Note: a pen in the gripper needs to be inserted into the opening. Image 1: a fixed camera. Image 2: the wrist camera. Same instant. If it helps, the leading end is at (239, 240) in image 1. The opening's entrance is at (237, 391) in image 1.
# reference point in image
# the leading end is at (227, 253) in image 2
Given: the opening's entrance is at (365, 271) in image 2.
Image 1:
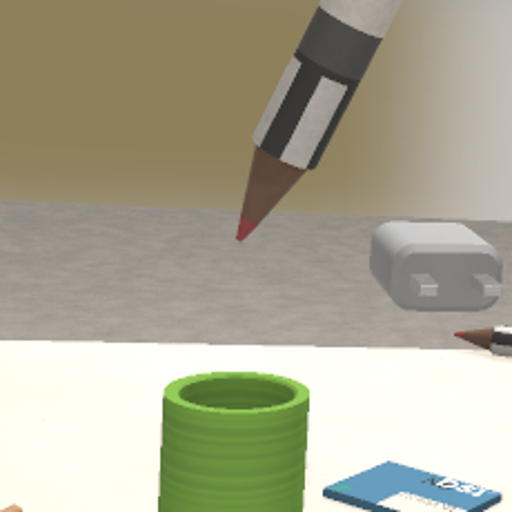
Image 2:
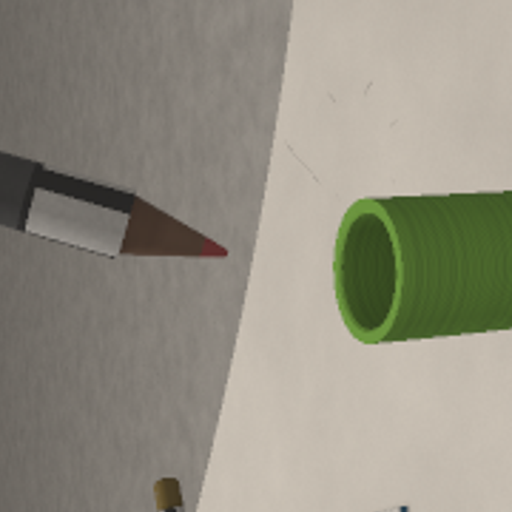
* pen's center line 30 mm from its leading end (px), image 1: (339, 45)
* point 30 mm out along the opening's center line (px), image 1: (248, 179)
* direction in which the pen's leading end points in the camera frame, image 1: [-0.47, 0.87, 0.16]
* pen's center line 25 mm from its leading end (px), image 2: (44, 201)
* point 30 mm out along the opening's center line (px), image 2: (165, 282)
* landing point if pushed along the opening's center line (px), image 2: (375, 245)
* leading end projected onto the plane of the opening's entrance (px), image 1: (231, 400)
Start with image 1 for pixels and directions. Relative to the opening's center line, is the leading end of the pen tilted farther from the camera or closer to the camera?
farther
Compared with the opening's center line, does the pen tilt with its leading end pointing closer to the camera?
no
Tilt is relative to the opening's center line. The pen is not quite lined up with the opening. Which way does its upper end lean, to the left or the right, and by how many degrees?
To the right, 23°
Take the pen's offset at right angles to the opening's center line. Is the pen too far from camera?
No
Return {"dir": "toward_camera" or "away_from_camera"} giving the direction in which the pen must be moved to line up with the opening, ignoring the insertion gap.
{"dir": "away_from_camera"}
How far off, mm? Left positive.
0.8 mm
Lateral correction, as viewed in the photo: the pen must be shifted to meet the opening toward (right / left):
Right
